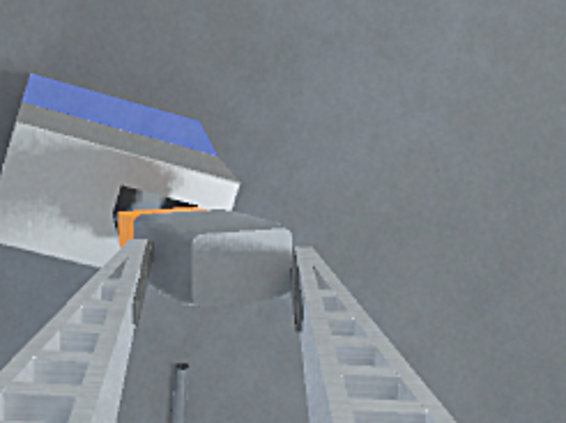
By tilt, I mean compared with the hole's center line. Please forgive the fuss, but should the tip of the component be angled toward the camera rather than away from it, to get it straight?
Yes
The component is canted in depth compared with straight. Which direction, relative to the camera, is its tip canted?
Away from the camera
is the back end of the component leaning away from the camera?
no
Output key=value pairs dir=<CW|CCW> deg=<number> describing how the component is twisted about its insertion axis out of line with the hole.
dir=CCW deg=15.5
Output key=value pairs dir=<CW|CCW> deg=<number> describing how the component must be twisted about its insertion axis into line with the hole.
dir=CW deg=15.5
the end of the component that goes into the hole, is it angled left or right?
left
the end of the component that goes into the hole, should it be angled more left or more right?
right
